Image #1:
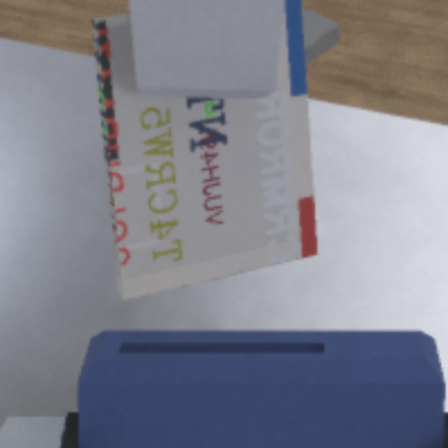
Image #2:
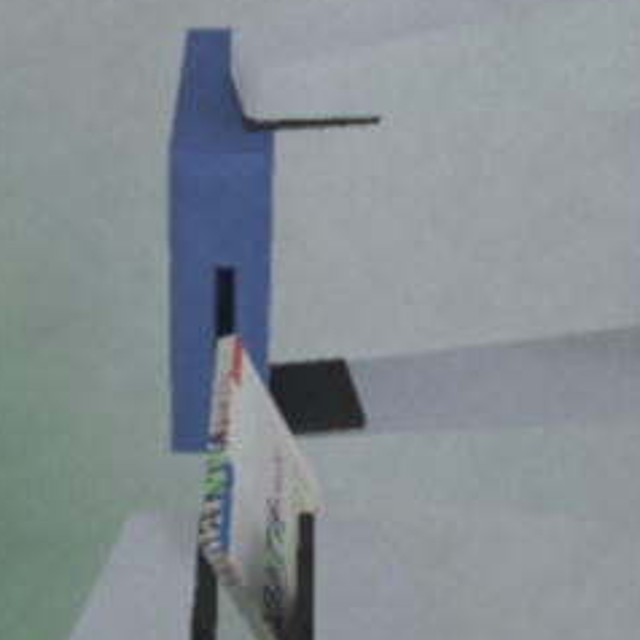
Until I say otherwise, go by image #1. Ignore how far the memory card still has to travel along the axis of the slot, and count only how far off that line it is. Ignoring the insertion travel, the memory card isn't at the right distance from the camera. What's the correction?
Move it farther from the camera.
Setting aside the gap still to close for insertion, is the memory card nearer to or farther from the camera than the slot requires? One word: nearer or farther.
nearer
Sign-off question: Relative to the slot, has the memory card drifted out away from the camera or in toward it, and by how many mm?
In toward the camera, 6 mm
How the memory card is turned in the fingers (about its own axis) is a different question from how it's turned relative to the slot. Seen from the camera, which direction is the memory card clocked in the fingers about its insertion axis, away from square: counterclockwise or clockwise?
counterclockwise
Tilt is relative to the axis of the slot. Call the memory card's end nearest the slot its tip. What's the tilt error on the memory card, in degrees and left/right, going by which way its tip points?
4° right
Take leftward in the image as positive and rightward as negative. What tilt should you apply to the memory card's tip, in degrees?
4°
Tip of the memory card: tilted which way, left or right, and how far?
4° to the right
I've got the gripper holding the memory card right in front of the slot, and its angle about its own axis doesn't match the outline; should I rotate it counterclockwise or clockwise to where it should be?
Rotate it 25° clockwise.
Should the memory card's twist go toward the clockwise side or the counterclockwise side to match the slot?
clockwise
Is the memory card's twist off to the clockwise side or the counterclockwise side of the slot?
counterclockwise
